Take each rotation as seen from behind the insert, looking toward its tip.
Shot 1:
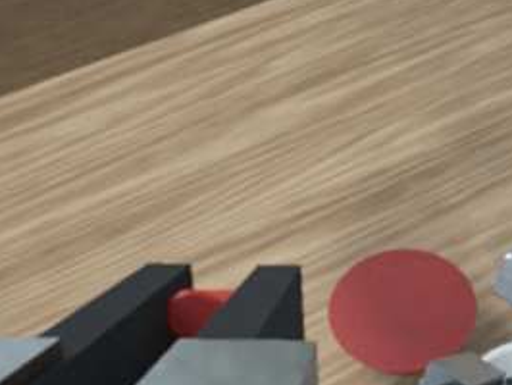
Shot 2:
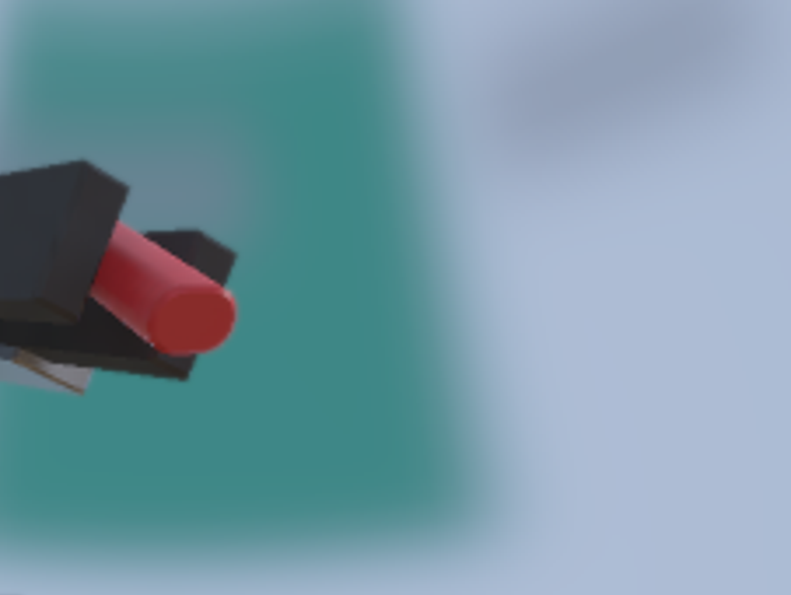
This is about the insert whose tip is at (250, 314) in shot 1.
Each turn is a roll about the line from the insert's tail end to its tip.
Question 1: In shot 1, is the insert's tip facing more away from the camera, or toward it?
away
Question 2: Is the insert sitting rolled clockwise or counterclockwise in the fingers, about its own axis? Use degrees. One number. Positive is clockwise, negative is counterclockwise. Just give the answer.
26
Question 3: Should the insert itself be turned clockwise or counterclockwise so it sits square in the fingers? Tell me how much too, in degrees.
26° counterclockwise
